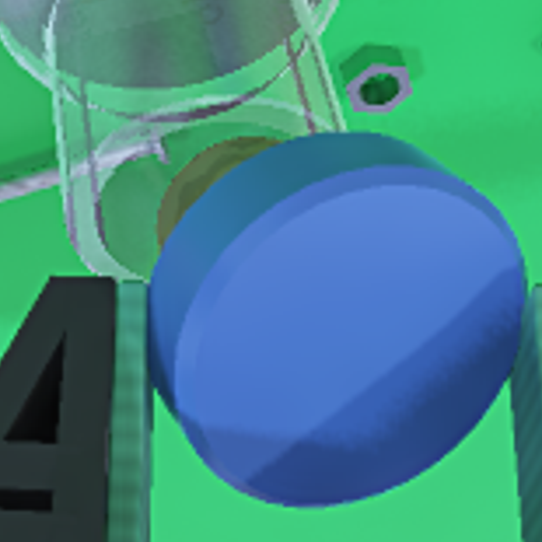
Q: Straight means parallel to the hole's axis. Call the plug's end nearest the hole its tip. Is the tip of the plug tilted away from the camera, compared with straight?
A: Yes

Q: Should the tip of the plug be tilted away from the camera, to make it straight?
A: No

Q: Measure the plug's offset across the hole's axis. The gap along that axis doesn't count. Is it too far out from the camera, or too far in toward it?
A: Too far in toward the camera, 2.6 mm.

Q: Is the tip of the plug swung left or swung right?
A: It's swung left.

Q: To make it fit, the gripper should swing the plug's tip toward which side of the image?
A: Right

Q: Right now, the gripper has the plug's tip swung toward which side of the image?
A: Left

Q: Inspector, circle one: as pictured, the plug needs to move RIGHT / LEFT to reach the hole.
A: Left
